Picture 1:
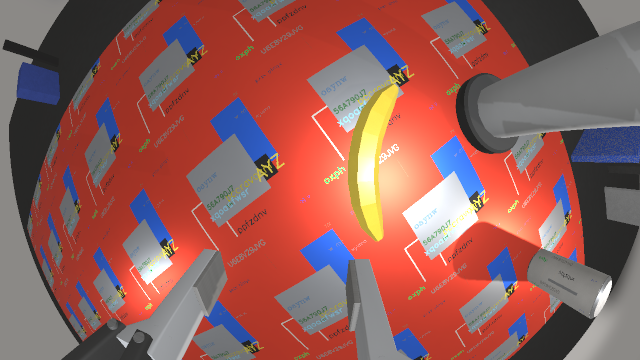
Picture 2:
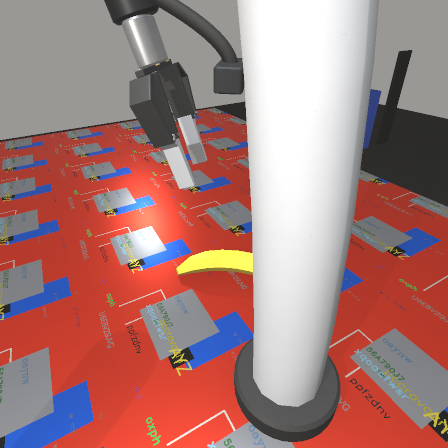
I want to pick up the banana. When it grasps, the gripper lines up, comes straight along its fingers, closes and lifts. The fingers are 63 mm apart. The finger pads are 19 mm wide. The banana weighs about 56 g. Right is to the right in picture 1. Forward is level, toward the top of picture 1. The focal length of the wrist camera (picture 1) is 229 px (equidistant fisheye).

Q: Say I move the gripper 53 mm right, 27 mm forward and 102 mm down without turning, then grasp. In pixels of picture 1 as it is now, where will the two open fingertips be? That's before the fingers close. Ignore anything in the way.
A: [326, 193] and [394, 194]

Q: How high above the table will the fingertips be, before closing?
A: 9 mm

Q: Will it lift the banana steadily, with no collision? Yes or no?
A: Yes

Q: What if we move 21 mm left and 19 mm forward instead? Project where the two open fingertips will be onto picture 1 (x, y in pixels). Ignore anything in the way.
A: [186, 228] and [303, 238]
